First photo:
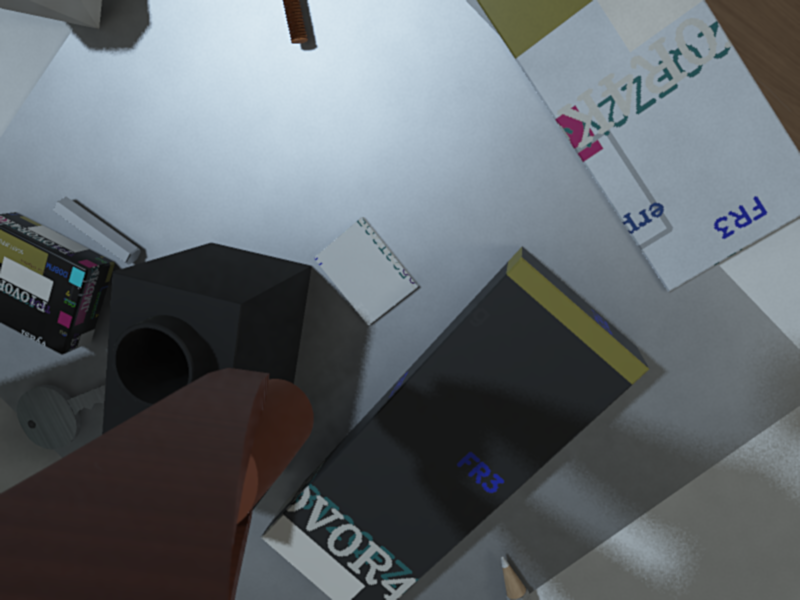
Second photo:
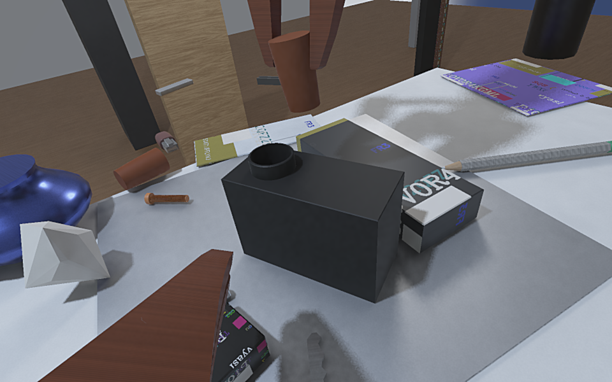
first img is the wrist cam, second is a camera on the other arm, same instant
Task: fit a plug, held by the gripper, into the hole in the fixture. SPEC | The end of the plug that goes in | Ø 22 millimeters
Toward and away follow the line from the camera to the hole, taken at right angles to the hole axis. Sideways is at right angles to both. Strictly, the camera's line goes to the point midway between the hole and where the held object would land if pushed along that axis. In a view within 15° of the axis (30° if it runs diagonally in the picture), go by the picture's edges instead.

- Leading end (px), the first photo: (277, 416)
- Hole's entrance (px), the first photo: (151, 366)
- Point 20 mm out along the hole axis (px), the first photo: (106, 393)
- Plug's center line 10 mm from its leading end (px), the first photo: (262, 427)
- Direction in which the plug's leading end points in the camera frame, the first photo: [0.18, -0.11, 0.98]
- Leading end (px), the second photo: (304, 106)
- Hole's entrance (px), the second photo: (270, 153)
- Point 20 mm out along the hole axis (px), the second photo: (264, 119)
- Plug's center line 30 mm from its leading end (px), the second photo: (293, 55)
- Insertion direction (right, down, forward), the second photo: [0.10, 0.79, 0.60]
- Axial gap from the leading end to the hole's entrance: 0.0099 m
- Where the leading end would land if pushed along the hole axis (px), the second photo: (306, 121)
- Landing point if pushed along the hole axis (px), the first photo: (291, 401)
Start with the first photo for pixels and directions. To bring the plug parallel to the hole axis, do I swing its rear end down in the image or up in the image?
Down
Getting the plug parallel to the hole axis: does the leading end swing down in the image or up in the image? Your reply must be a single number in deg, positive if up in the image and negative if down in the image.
5.3
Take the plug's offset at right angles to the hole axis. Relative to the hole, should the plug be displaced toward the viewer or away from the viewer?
Away from the viewer
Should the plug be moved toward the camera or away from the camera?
away from the camera
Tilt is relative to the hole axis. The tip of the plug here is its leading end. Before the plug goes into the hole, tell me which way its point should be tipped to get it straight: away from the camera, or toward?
Toward
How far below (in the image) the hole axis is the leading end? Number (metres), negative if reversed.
0.0308
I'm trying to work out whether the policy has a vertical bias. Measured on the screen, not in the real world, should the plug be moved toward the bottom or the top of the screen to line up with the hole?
Top
